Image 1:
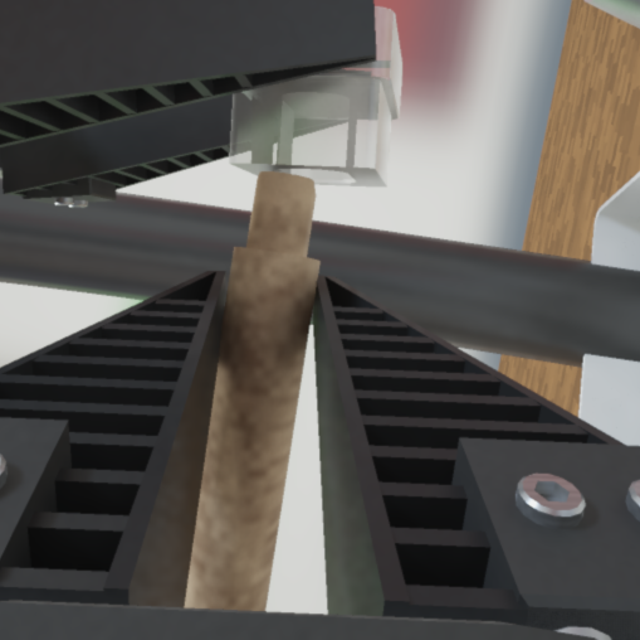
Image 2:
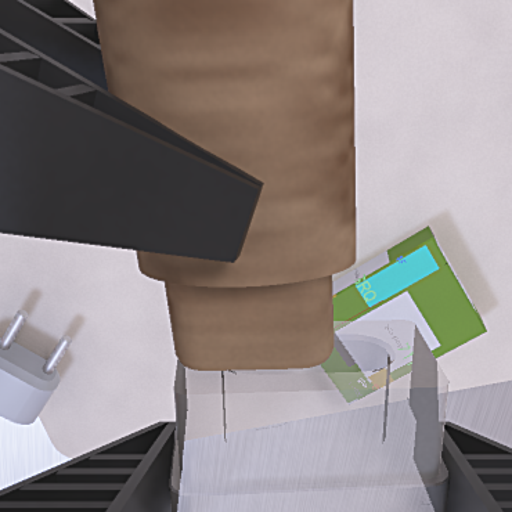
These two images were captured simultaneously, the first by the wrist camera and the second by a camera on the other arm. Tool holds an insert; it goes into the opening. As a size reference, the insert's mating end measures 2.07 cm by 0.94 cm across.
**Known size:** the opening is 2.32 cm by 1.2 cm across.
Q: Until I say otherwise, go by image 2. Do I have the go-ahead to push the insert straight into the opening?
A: No. Swing the insert's back end 3° to the right and 5° away from the viewer, pivoting on its leading end. Turn it 7° anticlockwise, as seen from its back end. Shift the insert 6.7 mm to the right and 4.0 mm away from the viewer. Then push it straight in.

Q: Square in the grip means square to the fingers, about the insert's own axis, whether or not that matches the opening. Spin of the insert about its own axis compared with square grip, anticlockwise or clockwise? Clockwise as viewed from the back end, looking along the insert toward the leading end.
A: Anticlockwise
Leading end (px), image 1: [288, 181]
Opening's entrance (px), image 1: [316, 176]
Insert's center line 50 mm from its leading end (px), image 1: [243, 472]
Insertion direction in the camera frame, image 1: [0.06, -1.00, -0.03]
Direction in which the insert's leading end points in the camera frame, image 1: [0.16, -0.99, 0.02]
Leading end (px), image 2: [255, 352]
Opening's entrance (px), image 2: [305, 353]
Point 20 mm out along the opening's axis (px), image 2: [307, 205]
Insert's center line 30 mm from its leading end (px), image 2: [233, 113]
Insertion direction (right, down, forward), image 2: [-0.01, 0.88, 0.47]
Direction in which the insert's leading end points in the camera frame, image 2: [0.05, 0.84, 0.54]
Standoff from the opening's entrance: 1.8 mm
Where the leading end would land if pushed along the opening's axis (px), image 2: [255, 365]
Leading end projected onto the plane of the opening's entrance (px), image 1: [289, 171]
